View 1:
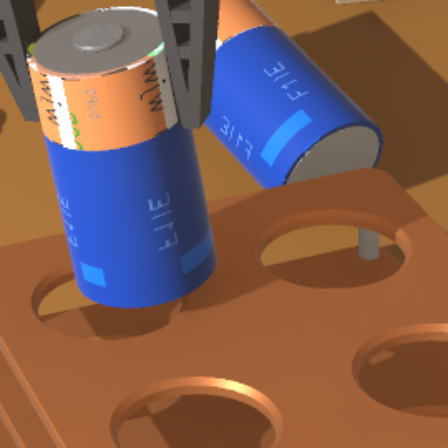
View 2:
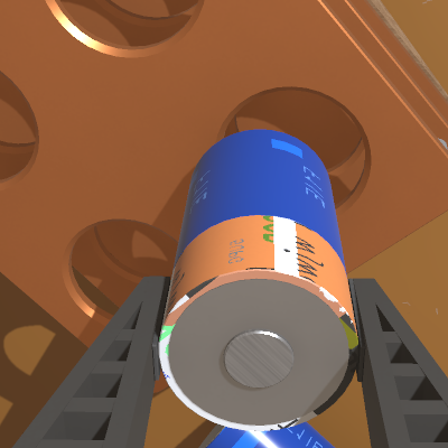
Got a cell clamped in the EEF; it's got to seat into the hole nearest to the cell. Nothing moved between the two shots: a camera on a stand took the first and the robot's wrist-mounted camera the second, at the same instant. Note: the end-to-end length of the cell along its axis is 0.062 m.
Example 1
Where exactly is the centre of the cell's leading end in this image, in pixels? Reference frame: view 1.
[146, 269]

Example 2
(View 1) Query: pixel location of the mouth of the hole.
[109, 297]

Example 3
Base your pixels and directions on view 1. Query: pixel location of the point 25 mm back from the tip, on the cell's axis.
[127, 178]

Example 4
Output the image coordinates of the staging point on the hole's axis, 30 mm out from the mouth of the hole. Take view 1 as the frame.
[102, 186]

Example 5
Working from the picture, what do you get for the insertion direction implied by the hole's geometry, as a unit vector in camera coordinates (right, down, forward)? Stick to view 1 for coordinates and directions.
[0.12, 0.87, 0.47]

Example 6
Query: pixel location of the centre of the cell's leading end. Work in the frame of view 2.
[260, 195]

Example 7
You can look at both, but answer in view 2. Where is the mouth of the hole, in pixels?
[292, 160]

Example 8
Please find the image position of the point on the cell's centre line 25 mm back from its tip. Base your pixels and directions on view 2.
[259, 248]

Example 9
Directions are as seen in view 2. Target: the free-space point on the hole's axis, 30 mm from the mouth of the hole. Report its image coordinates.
[279, 227]

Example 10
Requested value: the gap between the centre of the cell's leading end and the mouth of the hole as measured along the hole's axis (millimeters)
5.0 mm

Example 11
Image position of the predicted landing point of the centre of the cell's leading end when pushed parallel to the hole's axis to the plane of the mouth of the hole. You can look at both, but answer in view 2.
[262, 185]

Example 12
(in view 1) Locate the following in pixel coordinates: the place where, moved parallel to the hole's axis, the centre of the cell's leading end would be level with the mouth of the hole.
[147, 287]

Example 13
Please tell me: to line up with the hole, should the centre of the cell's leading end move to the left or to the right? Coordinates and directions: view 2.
right

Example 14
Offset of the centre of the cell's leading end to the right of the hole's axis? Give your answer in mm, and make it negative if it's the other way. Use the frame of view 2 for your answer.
-5.6

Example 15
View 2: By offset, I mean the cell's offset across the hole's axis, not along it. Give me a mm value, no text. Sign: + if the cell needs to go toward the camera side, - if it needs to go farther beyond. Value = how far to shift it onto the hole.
7.9

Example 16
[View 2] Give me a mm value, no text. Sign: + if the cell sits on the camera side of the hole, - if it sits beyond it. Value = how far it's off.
-7.9

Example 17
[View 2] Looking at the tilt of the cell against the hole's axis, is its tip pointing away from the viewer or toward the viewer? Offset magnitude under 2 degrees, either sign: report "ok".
away

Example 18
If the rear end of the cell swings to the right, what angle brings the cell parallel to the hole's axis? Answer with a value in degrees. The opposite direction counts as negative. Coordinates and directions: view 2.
-6

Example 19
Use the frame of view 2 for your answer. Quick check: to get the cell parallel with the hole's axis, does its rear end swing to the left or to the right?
left

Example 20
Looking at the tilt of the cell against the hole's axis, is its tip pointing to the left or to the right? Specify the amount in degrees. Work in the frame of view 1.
right, 7 degrees
